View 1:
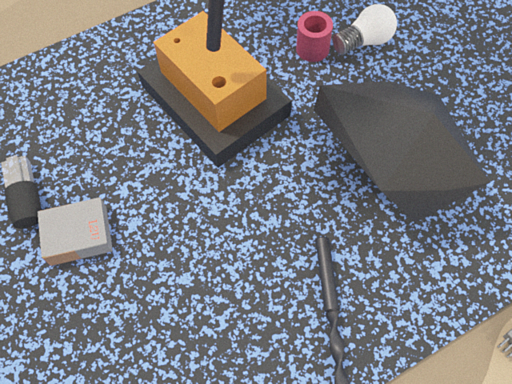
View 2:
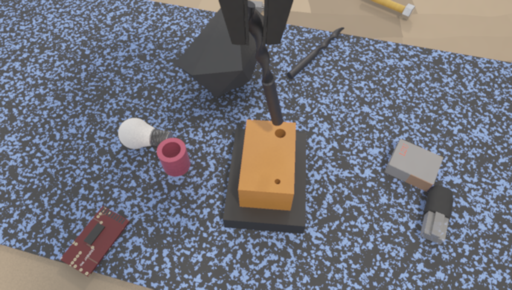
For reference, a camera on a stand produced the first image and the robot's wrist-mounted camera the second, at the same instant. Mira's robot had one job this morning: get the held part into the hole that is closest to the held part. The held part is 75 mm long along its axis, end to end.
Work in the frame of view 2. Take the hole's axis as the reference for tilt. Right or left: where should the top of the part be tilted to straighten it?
right
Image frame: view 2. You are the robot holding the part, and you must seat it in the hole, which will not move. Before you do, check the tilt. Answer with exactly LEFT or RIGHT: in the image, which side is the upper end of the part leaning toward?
LEFT
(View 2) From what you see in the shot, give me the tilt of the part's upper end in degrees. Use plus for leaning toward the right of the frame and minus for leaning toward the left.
-10.9°
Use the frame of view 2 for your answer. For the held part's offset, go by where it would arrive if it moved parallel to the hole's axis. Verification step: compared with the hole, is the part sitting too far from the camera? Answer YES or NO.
NO
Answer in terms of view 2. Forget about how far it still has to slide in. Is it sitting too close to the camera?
Yes
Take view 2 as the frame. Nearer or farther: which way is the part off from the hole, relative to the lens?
Nearer
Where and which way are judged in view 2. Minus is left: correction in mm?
2.0 mm
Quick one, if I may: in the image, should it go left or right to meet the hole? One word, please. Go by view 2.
right
